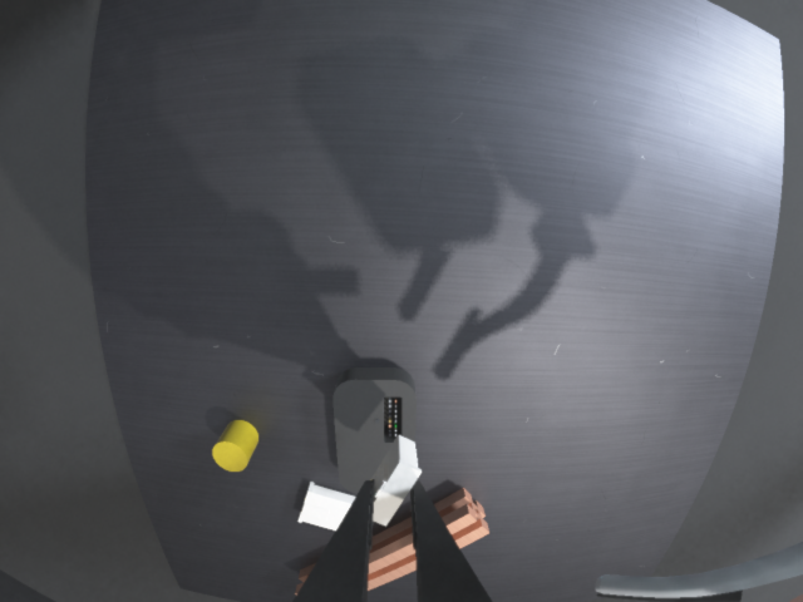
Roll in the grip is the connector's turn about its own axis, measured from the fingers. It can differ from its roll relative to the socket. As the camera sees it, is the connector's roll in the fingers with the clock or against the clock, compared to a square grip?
with the clock
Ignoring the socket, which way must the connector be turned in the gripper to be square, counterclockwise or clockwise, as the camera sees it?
It must be turned counterclockwise in the gripper.
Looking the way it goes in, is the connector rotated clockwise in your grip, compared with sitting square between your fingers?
Yes
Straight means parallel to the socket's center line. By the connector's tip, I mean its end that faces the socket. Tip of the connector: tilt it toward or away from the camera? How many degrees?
Toward, 11.0°
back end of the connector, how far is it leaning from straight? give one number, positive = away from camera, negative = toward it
-11.0°
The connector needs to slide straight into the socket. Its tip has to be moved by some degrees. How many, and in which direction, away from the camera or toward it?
11.0 degrees, toward the camera.
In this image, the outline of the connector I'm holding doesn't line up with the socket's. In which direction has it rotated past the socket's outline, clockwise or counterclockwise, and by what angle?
Clockwise, 28.2°.
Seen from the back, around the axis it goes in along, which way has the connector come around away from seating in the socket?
Clockwise
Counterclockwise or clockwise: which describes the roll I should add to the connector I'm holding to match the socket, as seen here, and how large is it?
Counterclockwise, 28.2°.
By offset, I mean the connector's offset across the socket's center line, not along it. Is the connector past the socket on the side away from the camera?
Yes
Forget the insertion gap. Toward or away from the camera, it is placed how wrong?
Too far away from the camera
